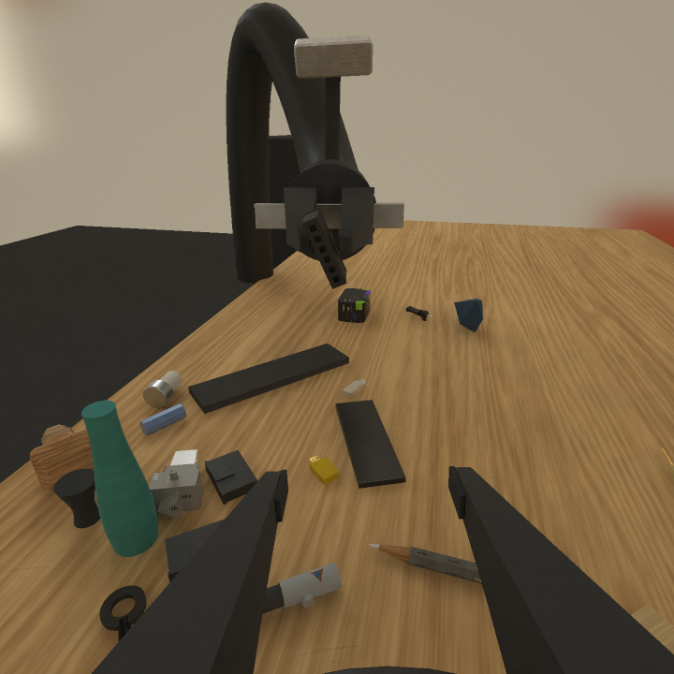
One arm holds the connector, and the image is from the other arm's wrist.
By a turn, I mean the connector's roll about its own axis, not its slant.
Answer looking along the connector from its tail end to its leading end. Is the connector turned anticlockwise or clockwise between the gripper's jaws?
Clockwise
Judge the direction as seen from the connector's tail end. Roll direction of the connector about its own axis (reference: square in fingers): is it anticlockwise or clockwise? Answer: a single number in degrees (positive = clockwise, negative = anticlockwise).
23
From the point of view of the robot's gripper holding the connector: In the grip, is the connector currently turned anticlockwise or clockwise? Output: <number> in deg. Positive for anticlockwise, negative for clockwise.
-23
